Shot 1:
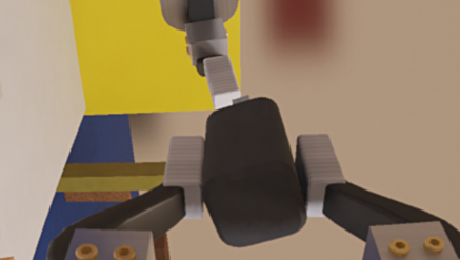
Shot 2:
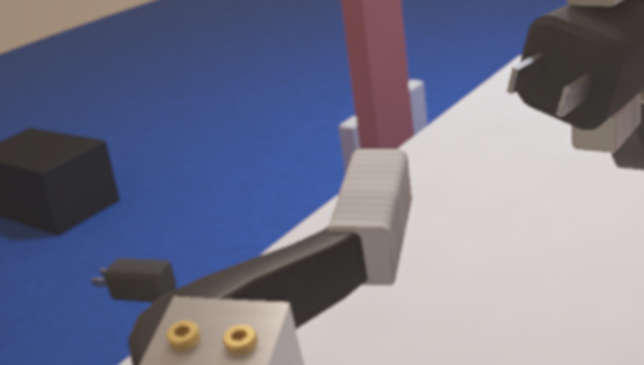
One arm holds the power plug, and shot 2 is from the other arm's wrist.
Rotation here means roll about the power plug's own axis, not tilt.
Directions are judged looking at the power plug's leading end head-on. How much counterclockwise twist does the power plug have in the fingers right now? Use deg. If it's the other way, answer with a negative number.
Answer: -17.8
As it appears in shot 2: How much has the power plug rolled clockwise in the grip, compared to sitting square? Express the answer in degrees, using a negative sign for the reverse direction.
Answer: 17.8
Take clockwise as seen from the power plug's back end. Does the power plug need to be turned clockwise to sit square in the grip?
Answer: Yes
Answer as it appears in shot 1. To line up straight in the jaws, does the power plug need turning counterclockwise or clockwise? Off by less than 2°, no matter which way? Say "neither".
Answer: Clockwise
